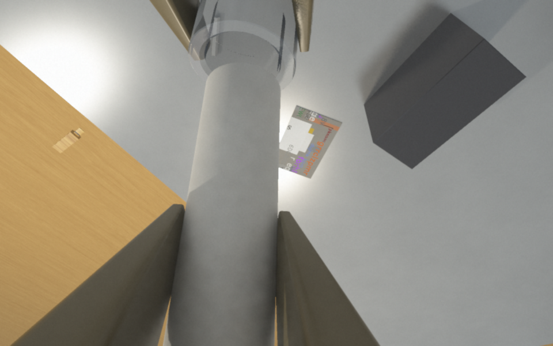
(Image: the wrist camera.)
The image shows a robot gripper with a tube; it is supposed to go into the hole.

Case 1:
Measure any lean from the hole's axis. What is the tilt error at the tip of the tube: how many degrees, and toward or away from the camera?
5° away from the camera

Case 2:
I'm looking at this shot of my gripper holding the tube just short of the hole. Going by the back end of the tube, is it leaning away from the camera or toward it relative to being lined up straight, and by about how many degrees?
Toward the camera, 5°

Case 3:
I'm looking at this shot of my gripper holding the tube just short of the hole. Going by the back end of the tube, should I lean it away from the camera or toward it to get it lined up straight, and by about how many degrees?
Away from the camera, 5°

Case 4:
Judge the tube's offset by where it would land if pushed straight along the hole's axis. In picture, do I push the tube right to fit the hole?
No

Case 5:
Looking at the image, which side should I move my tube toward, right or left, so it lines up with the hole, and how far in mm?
Left, 2.2 mm

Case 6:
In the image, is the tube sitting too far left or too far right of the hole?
Right

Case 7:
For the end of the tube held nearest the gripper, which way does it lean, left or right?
right

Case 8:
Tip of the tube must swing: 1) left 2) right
2

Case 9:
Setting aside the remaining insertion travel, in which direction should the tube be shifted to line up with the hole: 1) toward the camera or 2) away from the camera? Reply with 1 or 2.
1

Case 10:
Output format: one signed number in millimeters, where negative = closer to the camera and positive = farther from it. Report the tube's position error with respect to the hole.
6.3
